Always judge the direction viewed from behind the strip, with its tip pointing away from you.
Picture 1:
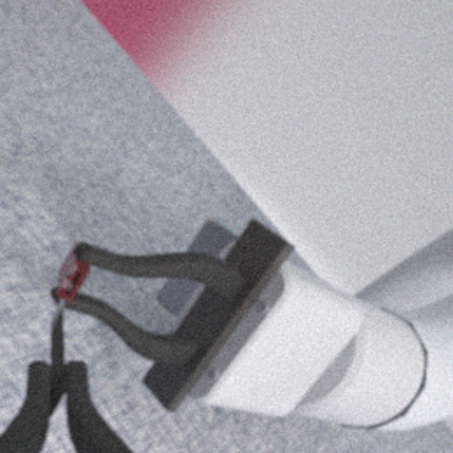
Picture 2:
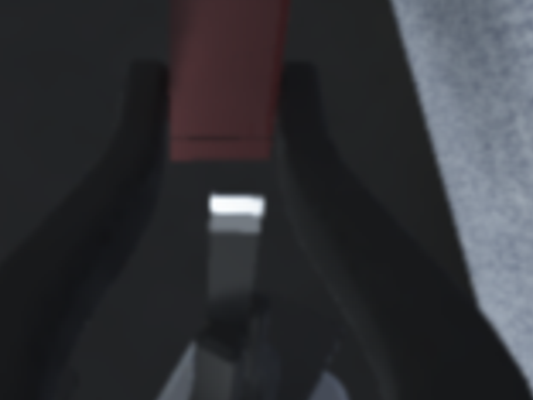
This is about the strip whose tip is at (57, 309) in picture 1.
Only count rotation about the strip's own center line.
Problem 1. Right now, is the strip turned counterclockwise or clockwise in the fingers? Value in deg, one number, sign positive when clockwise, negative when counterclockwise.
27

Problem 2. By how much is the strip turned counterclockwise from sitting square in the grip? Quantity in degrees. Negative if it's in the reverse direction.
-27
